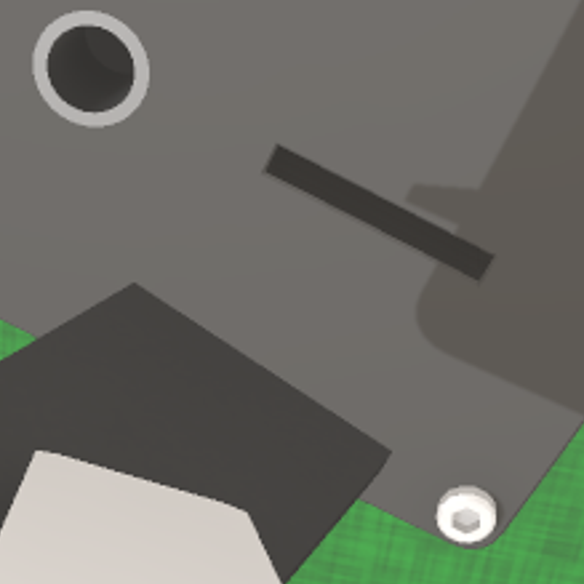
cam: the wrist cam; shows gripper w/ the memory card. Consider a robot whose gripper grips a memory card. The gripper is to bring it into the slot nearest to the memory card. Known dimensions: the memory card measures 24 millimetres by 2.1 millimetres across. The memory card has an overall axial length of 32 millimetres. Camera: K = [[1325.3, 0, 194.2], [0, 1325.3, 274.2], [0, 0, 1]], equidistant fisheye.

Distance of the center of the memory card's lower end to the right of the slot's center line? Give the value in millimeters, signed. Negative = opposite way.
-6.6
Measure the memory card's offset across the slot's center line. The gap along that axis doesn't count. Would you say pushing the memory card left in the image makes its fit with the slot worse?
Yes
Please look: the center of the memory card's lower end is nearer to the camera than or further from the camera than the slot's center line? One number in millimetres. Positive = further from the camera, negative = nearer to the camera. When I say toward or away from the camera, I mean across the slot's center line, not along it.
-1.3
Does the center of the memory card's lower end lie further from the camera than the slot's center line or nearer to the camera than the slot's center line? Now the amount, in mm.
1.3 mm nearer
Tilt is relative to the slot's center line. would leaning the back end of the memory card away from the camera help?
yes
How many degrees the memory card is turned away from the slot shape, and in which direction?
2° counterclockwise
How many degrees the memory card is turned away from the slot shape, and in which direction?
2° counterclockwise
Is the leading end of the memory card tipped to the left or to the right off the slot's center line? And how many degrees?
16° right
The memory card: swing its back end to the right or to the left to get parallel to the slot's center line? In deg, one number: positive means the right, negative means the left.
+16
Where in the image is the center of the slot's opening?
[379, 215]
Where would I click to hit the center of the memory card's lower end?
[256, 374]
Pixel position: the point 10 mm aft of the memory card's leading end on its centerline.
[196, 424]
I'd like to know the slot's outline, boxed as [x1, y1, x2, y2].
[264, 146, 494, 282]
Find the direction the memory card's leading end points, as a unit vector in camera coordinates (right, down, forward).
[0.46, -0.28, 0.84]
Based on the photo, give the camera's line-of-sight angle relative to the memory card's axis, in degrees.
33
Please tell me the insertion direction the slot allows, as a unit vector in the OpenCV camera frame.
[0.21, -0.43, 0.88]
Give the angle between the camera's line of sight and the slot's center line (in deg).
23
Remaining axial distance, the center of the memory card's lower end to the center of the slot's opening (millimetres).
39.2 mm
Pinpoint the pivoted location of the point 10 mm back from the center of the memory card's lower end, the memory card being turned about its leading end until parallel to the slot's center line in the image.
[231, 444]
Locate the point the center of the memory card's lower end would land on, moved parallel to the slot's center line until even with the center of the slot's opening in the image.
[321, 186]
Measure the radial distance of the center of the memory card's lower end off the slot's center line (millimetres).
6.8
